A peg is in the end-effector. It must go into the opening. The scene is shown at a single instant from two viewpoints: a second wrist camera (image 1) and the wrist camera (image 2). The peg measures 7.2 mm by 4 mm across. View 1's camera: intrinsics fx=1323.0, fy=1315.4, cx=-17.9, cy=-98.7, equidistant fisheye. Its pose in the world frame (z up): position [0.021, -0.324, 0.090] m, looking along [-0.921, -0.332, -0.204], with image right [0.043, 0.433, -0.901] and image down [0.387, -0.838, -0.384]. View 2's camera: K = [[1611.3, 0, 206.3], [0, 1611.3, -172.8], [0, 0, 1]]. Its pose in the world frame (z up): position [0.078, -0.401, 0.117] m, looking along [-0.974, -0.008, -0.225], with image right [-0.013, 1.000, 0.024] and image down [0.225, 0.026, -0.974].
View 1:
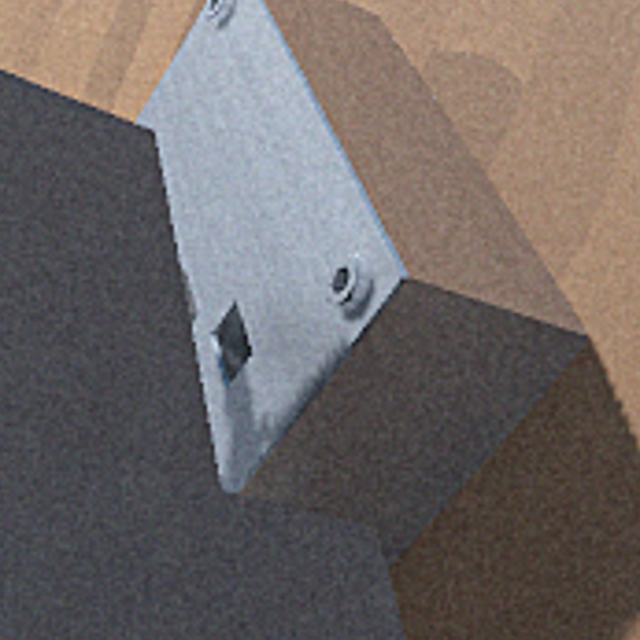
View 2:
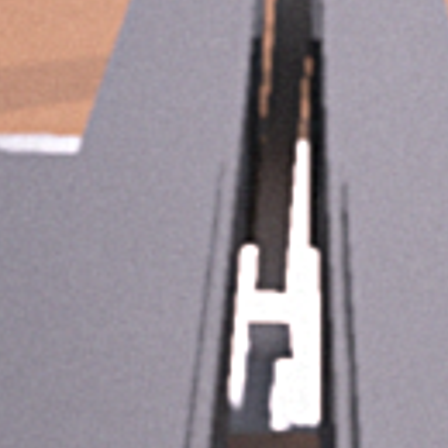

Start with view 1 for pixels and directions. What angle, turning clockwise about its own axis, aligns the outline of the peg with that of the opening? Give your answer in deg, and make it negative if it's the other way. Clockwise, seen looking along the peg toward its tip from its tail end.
-4

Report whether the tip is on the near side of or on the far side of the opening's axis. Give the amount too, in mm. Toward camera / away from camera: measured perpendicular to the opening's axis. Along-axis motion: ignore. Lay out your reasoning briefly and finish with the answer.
View 1: tip at (181, 305), opening at (230, 344)
View 2: tip at (270, 277), opening at (270, 339)
Let g be the gap along the axis, d the offset away from view 1's camera, and s the offset downward in view 1
s ≈ -2.4 mm
In view 1 it looks 6.2 mm out along the axis: 0.88 g + 0.48 d = 6.2
In view 2 it looks -0.2 mm across the axis (right is positive): -0.6 d - 0.8 s = -0.2
Solving: g = 5.1 mm, d = 3.5 mm
So: far side, 3.5 mm
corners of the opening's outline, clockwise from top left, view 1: (234, 305), (250, 353), (226, 384), (212, 335)
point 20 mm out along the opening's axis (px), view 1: (59, 289)
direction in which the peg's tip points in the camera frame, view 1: [0.88, 0.39, 0.26]
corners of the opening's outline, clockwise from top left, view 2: (248, 320), (289, 321), (292, 359), (250, 358)
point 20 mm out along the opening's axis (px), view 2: (276, 168)
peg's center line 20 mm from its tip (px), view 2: (283, 111)
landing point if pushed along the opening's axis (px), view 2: (269, 319)
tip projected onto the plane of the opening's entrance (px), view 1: (223, 318)
